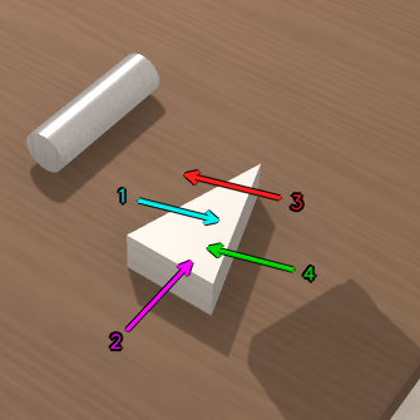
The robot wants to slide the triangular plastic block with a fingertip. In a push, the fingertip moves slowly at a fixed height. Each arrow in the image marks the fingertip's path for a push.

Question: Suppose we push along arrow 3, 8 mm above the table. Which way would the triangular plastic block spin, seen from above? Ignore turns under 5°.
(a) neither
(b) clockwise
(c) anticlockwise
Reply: c
